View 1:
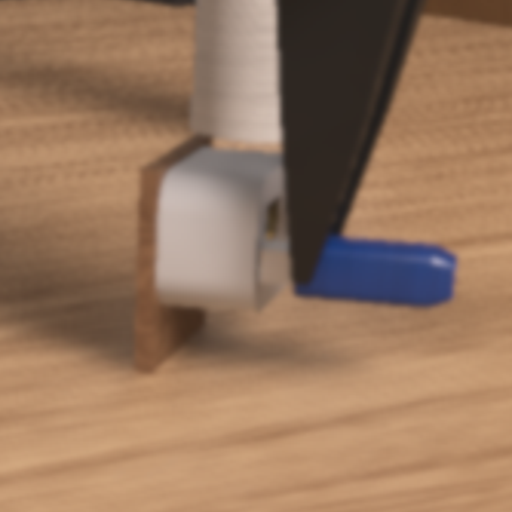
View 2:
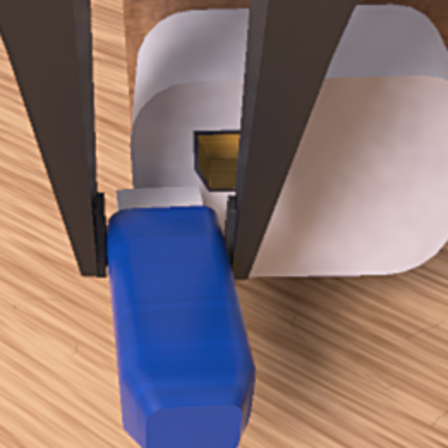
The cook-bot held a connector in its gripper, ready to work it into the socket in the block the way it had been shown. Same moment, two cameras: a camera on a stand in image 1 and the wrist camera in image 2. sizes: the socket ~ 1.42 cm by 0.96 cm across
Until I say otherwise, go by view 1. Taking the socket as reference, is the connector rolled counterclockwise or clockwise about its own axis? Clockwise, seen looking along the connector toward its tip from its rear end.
clockwise

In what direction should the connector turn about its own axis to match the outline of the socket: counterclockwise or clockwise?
counterclockwise

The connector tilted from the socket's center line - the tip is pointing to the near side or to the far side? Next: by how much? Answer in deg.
7° to the near side

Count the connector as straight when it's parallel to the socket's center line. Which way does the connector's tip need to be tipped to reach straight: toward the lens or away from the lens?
Away from the lens, by 7°.

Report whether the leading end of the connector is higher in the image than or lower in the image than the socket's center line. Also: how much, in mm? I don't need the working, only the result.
11.3 mm lower

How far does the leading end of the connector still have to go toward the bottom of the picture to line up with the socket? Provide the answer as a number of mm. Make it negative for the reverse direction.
-11.3

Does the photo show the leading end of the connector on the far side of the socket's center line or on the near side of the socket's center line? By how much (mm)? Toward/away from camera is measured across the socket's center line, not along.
12.1 mm to the near side

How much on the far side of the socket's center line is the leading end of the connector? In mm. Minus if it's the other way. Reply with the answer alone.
-12.1
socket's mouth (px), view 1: [272, 220]
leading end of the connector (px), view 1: [262, 262]
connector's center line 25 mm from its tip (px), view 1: [357, 270]
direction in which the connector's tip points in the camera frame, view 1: [-0.96, -0.11, 0.24]
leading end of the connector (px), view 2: [156, 210]
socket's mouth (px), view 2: [241, 161]
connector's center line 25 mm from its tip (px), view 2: [172, 307]
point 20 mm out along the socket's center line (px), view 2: [247, 232]
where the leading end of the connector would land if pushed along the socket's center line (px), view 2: [157, 207]
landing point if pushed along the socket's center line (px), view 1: [258, 261]
